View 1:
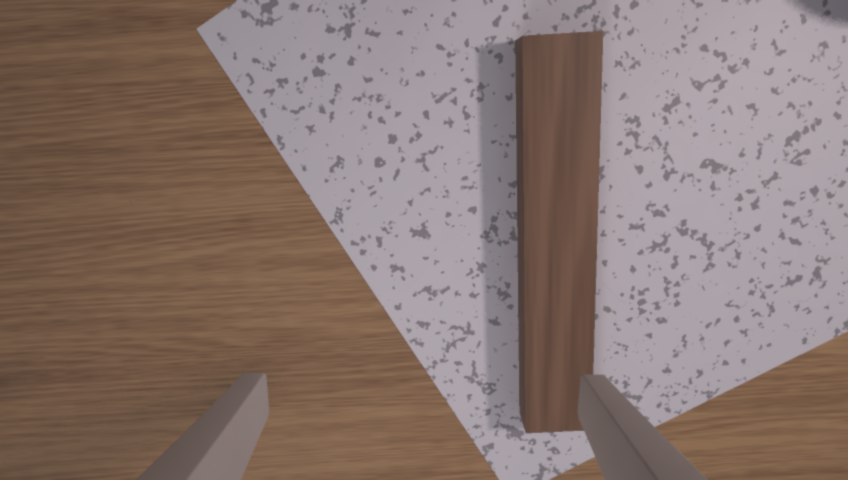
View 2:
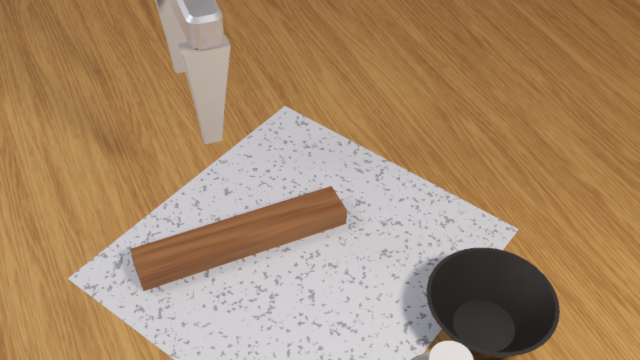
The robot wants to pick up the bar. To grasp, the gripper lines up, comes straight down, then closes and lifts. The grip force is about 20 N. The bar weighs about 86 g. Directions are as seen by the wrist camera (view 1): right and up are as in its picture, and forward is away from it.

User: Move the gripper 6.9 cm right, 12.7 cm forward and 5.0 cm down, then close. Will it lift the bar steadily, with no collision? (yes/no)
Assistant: yes
